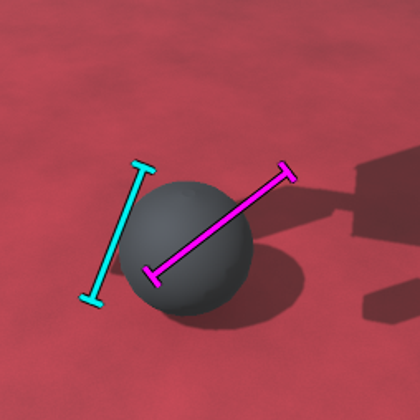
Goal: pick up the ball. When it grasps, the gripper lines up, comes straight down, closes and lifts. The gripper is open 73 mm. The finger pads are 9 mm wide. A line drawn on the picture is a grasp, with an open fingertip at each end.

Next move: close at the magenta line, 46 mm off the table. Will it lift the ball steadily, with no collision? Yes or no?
No
